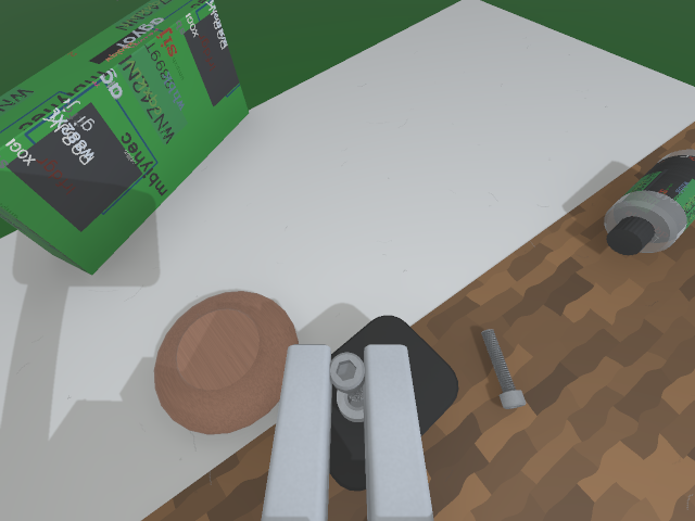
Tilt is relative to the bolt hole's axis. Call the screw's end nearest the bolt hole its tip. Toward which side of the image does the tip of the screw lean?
Right
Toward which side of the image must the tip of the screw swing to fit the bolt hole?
Left
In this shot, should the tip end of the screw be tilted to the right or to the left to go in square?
It should be tilted to the left.
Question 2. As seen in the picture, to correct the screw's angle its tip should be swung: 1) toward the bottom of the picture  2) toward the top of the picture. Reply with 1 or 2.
1
